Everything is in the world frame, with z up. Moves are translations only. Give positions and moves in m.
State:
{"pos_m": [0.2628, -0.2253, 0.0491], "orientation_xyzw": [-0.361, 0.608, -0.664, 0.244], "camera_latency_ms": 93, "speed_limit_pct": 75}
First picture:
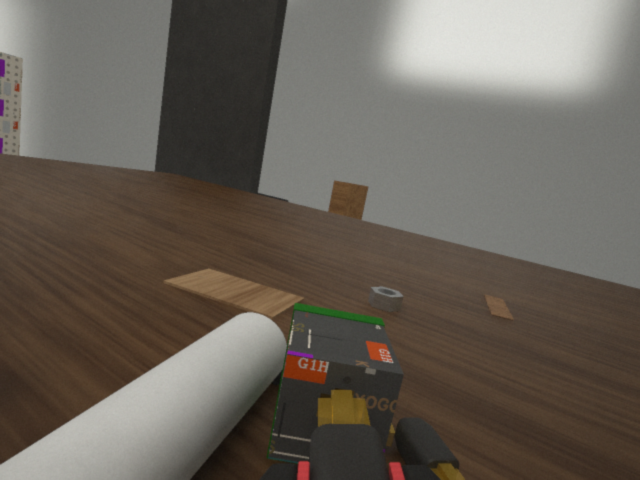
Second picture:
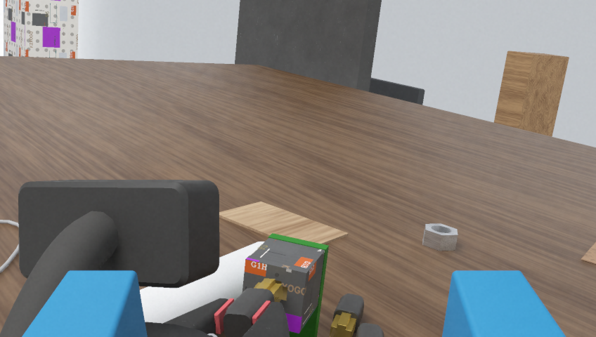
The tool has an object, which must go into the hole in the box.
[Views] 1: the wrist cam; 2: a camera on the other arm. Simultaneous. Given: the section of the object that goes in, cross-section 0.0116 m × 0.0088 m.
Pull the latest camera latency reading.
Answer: 93 ms
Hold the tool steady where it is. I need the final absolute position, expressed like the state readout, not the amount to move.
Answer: [0.2628, -0.2253, 0.0491]
